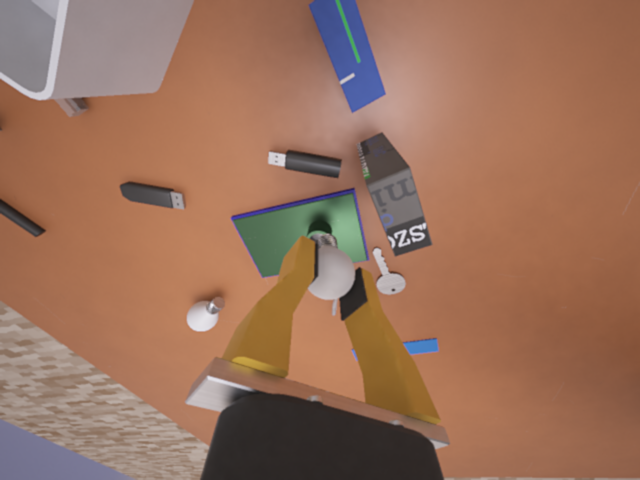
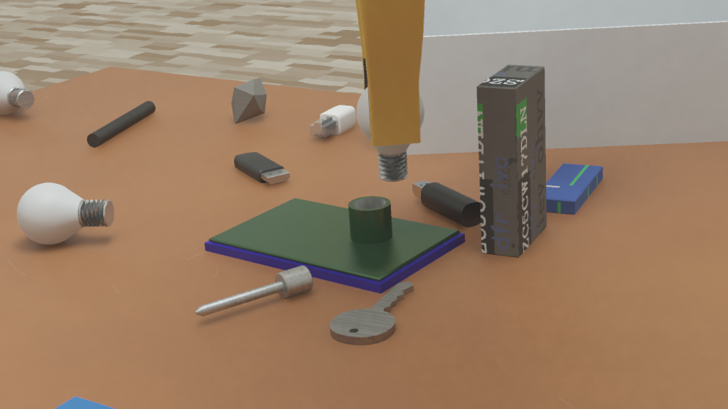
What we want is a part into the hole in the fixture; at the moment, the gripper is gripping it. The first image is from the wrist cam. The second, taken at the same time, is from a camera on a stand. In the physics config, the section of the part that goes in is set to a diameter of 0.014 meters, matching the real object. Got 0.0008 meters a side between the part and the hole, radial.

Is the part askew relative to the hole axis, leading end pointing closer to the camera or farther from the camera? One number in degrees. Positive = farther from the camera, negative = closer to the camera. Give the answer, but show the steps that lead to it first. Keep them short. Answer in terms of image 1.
Leading end at x=327, y=241
30 mm back along its center line: x=328, y=270
If it were straight, that would be at x=325, y=268
The difference has a component of 1.5 px farther from the camera
At about 1.26 px/mm, that's 1.5 / 1.26 = 1.2 mm
Its back end leans asin(1.2 / 30) = 2° that way, so its leading end points closer to the camera
Answer: -2
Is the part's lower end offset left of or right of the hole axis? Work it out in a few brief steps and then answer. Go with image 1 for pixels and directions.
Leading end at x=327, y=241, hole at x=318, y=242
Gap along the axis ≈ 12.7 mm
Pushed straight in, it lands at x=328, y=232
Its miss has a component of 8.5 px right
Scale that way ≈ 1.31 px/mm
Offset = 8.5 / 1.31 = 6.5 mm
Answer: right
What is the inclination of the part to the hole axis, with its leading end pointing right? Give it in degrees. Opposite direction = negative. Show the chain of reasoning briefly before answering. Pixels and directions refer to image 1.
Leading end at x=327, y=241
30 mm back along its center line: x=328, y=270
If it were straight, that would be at x=325, y=268
The difference has a component of 3.9 px right
At about 1.64 px/mm, that's 3.9 / 1.64 = 2.4 mm
Its back end leans asin(2.4 / 30) = 5° that way, so its leading end points left
Answer: -5
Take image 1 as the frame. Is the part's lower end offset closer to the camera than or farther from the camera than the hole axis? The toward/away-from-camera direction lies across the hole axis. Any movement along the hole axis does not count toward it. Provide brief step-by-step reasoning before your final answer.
Image 1: leading end at x=327, y=241, hole at x=318, y=242
Image 2: leading end at x=393, y=176, hole at x=369, y=203
Let g be the gap along the axis, d the offset away from image 1's camera, and s the offset to the right in image 1
s ≈ 6.5 mm
In image 1 it looks -1.5 mm out along the axis: 0.56 g + 0.83 d - 0.03 s = -1.5
In image 2 it looks 11.9 mm out along the axis: 0.94 g - 0.18 d - 0.29 s = 11.9
Solving: g = 12.7 mm, d = -10.2 mm
Answer: closer
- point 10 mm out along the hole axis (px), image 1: x=317, y=249
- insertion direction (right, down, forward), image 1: [0.08, -0.55, 0.83]
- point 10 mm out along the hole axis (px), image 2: x=368, y=183
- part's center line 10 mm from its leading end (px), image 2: x=392, y=156
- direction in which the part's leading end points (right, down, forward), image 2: [0.06, 0.91, 0.42]
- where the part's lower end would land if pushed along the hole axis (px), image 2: x=394, y=201
